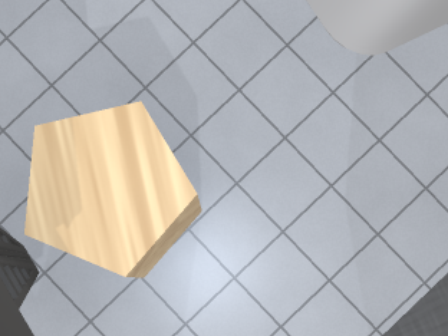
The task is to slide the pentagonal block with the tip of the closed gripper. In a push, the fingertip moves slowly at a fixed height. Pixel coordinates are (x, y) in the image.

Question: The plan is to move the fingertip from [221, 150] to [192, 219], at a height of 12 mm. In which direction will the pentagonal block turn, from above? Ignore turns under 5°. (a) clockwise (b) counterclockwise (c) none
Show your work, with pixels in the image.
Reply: In the image, it goes mostly down.
The center of mass is at [117, 196]. Projected to the push's height, it's at [121, 199].
The push's line passes right of the center of mass.
Pushing down, right of the center of mass, turns it clockwise.
Answer: a
